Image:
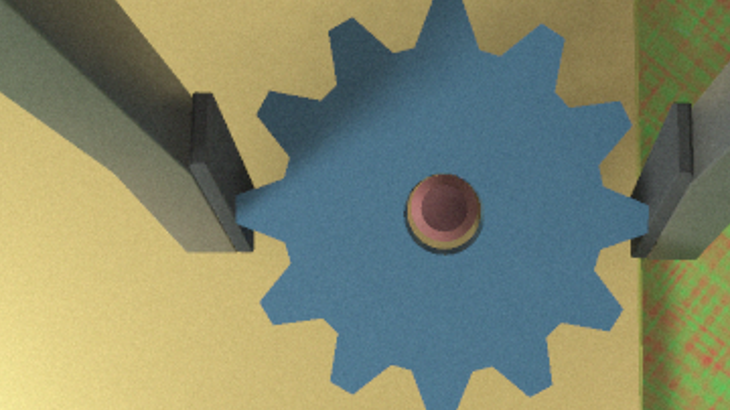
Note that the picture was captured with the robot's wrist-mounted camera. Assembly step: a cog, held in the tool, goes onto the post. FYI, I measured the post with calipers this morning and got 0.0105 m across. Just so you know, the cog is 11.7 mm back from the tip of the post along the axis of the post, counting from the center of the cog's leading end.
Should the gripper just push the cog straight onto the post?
Yes. It's lined up and straight, so push it straight on.

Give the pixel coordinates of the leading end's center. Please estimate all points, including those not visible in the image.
[444, 211]

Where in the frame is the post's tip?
[444, 208]

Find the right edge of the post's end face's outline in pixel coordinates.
[467, 208]

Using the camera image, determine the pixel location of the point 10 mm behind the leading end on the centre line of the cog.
[444, 213]

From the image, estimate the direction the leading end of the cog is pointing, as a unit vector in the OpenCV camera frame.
[-0.05, -0.20, 0.98]

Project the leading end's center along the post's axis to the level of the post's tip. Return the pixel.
[444, 209]

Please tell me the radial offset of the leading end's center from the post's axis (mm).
0.2 mm
